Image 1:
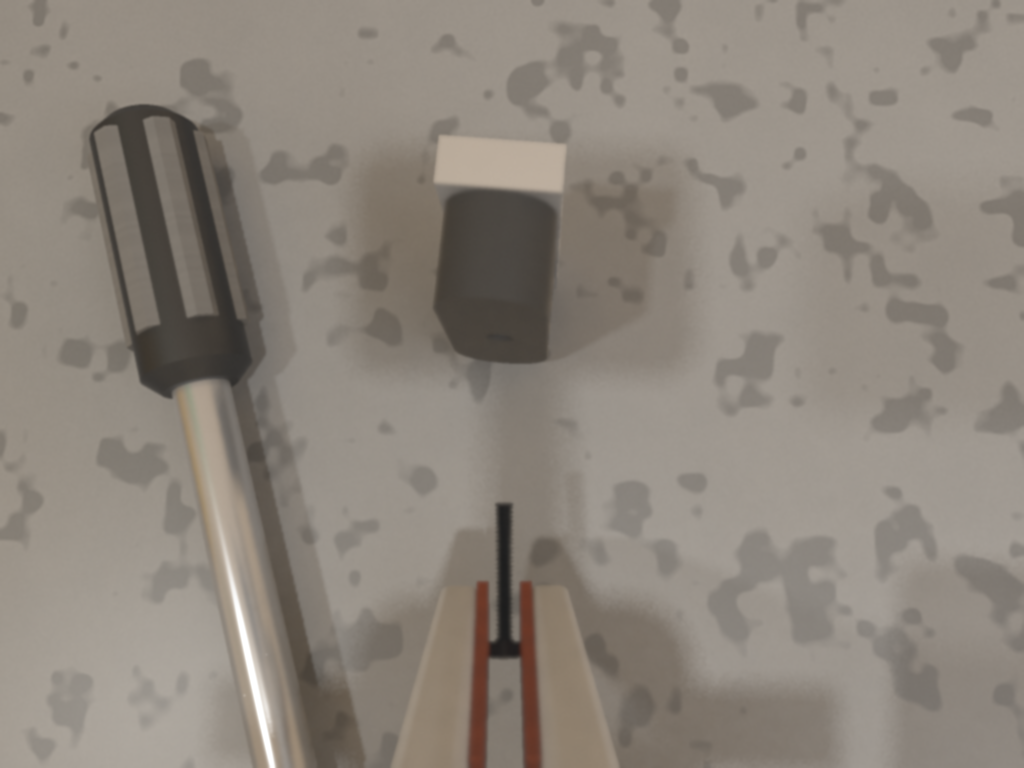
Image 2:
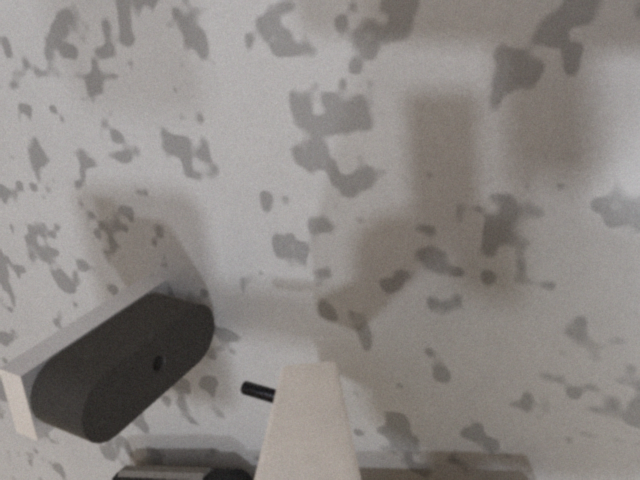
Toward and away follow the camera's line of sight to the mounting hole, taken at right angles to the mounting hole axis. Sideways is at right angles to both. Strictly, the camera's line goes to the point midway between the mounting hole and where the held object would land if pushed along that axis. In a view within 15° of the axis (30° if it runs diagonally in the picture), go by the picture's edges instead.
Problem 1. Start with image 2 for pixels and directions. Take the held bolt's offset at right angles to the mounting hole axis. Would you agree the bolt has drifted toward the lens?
Yes
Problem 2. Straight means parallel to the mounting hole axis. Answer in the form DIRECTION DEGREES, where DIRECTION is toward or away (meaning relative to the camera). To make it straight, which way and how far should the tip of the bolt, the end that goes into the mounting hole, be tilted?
toward 8
